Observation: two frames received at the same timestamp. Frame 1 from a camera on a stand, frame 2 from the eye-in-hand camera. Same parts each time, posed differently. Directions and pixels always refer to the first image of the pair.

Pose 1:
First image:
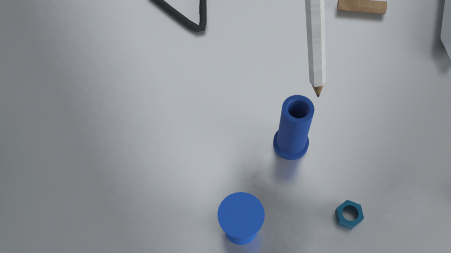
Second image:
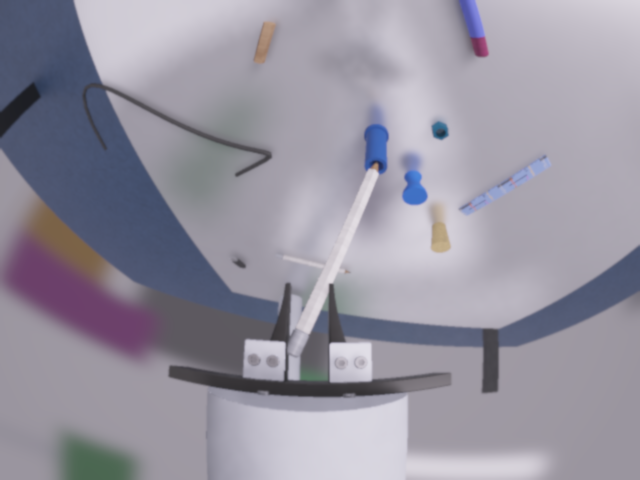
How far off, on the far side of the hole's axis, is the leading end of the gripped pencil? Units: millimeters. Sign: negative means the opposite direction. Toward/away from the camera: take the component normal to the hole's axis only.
5

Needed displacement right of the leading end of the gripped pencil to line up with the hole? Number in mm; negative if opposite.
-8

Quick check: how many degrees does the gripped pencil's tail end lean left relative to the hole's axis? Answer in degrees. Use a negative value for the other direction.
11
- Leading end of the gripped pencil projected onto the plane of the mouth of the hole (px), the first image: (316, 103)
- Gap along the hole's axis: 7 mm

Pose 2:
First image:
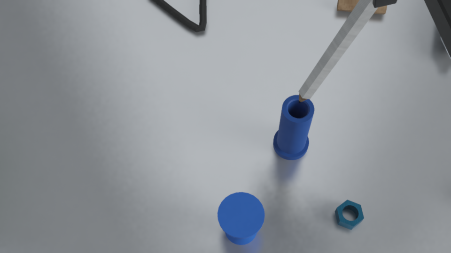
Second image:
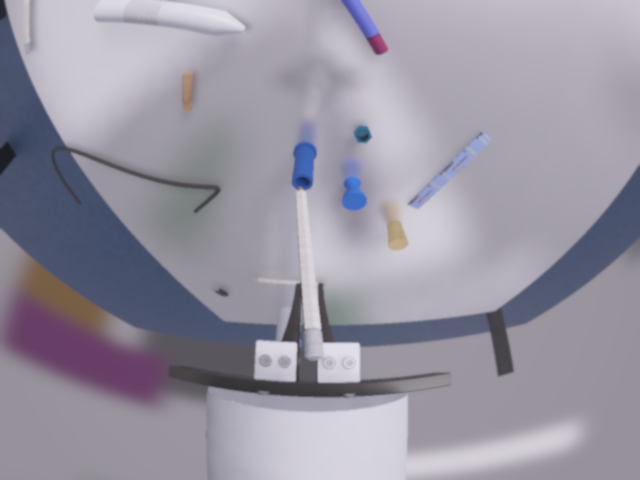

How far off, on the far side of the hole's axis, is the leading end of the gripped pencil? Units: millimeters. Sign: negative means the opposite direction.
1

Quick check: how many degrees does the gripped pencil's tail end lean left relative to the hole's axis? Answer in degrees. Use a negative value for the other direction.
-12
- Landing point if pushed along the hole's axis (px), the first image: (298, 106)
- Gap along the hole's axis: 4 mm

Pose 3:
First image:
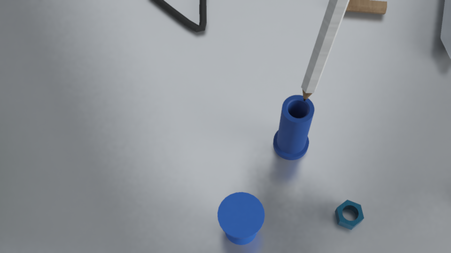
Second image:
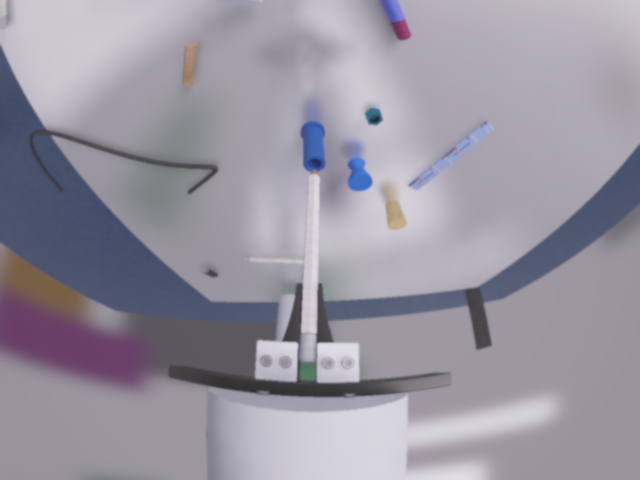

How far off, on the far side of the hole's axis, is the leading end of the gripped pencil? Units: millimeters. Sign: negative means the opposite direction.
1

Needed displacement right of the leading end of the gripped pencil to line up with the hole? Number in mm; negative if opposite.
-2

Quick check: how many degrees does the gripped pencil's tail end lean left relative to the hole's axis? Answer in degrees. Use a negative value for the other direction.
-4
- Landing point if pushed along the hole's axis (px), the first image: (302, 107)
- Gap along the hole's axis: 7 mm

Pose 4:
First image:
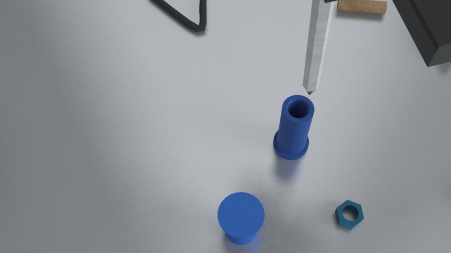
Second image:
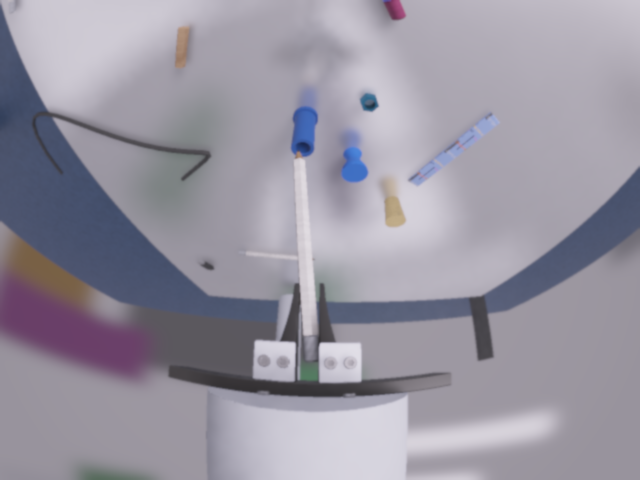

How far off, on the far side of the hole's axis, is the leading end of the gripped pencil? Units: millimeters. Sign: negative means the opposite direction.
4

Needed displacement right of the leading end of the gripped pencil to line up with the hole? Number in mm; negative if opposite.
-4

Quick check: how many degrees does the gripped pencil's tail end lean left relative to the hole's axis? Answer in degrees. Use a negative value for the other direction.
2
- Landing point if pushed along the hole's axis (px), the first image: (307, 102)
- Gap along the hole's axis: 8 mm

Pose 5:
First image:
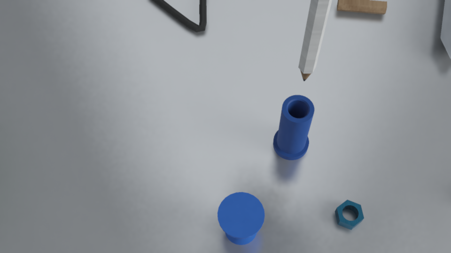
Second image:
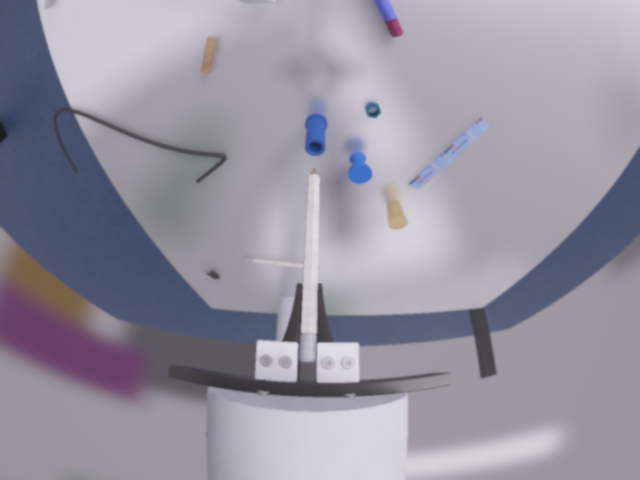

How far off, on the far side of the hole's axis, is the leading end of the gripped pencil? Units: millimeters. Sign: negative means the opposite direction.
0

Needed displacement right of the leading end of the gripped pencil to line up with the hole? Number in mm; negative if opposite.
0

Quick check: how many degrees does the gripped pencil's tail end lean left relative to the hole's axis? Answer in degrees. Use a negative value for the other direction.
0
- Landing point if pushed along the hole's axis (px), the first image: (298, 108)
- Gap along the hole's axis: 26 mm

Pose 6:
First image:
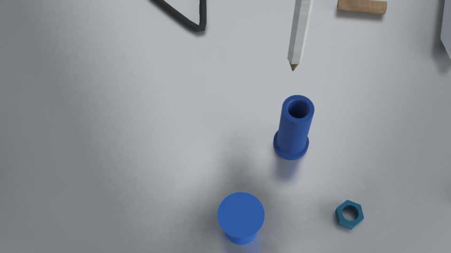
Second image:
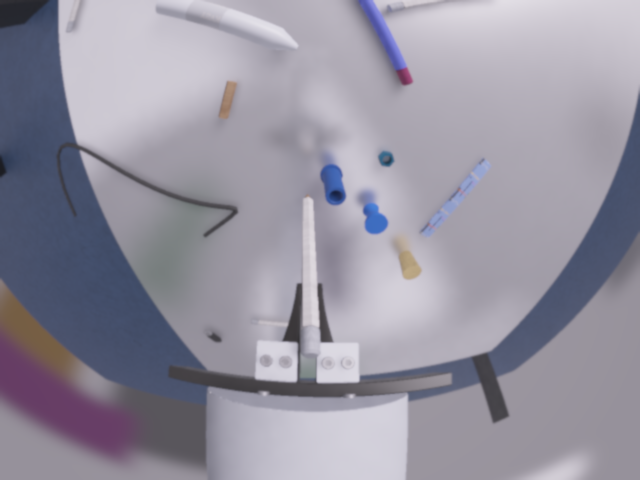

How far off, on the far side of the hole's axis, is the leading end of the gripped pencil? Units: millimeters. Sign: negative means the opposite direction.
21

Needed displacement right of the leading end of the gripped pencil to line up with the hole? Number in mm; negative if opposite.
6

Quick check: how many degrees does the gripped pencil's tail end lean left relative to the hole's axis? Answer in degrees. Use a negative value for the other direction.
0
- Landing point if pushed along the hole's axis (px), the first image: (292, 72)
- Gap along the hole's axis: 2 mm
